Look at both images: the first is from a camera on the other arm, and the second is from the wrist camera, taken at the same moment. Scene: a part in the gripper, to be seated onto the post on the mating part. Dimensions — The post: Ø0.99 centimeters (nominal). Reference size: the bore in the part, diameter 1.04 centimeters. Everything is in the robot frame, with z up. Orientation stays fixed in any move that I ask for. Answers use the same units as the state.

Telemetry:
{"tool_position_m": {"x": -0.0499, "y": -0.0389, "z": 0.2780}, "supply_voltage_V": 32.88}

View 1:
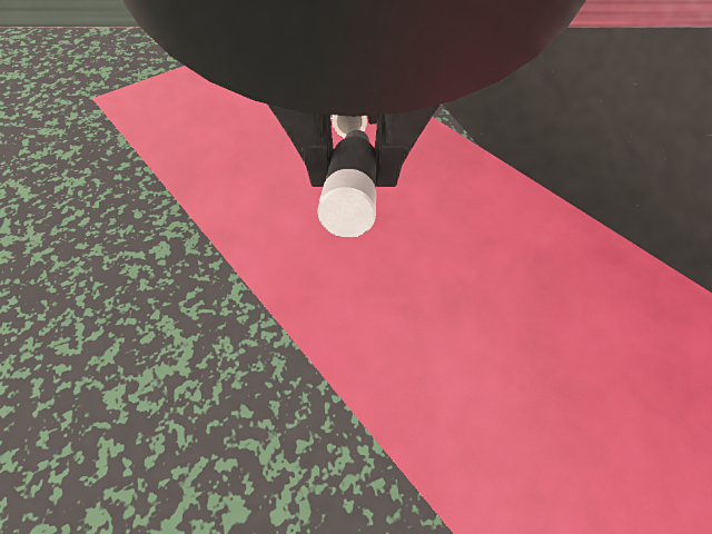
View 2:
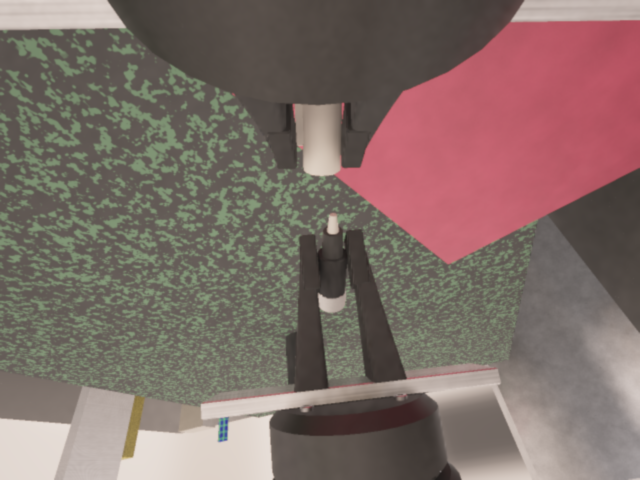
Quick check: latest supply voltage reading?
32.88 V
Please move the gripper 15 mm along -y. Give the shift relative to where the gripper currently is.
{"x": 0.0000, "y": -0.0150, "z": 0.0000}
